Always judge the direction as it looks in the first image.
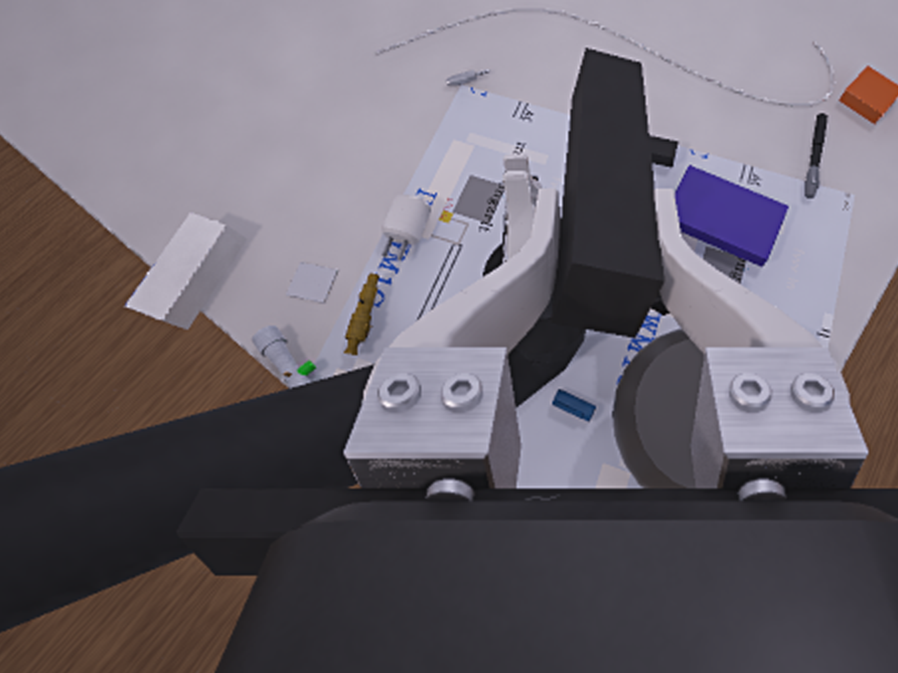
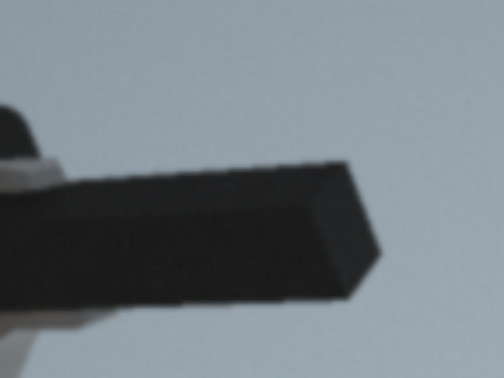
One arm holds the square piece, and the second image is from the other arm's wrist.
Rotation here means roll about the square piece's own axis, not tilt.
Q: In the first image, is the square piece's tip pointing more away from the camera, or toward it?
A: away
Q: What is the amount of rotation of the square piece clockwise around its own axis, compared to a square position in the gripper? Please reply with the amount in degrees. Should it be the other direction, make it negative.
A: 16
